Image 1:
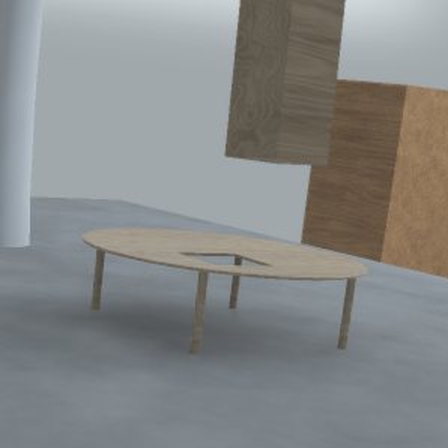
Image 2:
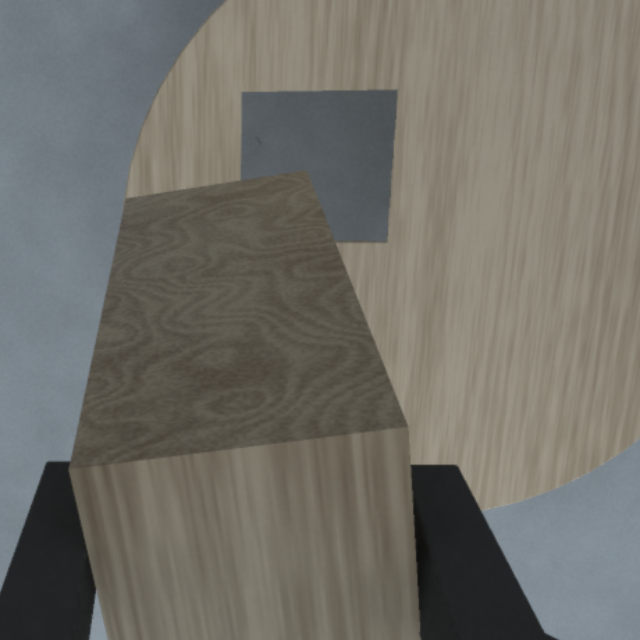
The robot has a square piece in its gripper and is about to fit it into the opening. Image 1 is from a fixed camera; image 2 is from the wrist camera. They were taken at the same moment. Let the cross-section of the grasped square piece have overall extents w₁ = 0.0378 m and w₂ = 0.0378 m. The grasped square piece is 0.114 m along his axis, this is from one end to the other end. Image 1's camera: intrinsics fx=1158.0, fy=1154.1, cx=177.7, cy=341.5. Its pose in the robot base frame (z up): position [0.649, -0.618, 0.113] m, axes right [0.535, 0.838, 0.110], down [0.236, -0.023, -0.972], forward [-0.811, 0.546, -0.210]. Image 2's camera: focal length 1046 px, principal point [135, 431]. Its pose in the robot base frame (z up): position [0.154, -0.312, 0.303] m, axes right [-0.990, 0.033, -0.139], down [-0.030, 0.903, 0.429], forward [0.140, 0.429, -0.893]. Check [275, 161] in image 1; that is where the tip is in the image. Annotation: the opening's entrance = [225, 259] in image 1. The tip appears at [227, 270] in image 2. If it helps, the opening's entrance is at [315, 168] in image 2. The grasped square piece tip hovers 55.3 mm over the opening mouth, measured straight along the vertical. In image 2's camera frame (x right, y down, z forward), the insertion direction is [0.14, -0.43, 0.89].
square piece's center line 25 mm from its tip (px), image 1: [280, 112]
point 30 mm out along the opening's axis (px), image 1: [232, 203]
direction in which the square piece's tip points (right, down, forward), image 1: [-0.09, 0.99, 0.11]
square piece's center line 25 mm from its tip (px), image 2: [230, 312]
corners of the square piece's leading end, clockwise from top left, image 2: [125, 198], [306, 169], [323, 338], [154, 361]
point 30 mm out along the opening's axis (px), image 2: [317, 195]
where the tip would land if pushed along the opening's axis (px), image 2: [239, 209]
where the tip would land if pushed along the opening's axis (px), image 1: [262, 266]
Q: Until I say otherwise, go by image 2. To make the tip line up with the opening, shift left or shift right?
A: right
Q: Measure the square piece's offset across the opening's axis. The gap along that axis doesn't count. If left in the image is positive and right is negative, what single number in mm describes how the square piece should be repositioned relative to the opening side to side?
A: -18.9 mm
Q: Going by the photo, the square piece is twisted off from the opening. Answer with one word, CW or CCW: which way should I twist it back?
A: CW
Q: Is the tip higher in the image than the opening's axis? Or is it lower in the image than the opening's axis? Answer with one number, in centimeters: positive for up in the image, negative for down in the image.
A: -1.10
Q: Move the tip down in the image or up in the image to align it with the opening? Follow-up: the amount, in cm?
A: 1.10 cm up
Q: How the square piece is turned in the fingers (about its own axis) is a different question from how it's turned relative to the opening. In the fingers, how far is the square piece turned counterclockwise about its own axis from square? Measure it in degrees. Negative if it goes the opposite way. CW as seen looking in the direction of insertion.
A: 9
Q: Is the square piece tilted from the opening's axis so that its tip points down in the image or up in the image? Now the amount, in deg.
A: 2° up
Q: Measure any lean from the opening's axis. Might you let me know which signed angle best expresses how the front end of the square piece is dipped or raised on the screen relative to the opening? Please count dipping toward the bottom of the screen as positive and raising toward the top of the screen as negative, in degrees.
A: -2°
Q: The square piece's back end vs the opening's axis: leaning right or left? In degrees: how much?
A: 5° right
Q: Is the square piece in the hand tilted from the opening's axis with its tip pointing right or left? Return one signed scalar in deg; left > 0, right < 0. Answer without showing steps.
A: 5
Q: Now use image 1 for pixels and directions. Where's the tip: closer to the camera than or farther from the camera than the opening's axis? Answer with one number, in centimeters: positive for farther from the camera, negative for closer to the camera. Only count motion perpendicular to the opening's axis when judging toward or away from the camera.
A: -0.93
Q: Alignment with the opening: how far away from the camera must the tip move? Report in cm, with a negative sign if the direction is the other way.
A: 0.93
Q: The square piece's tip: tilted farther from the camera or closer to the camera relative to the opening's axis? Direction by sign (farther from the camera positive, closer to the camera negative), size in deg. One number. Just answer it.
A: -5
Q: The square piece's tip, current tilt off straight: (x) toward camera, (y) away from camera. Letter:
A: x
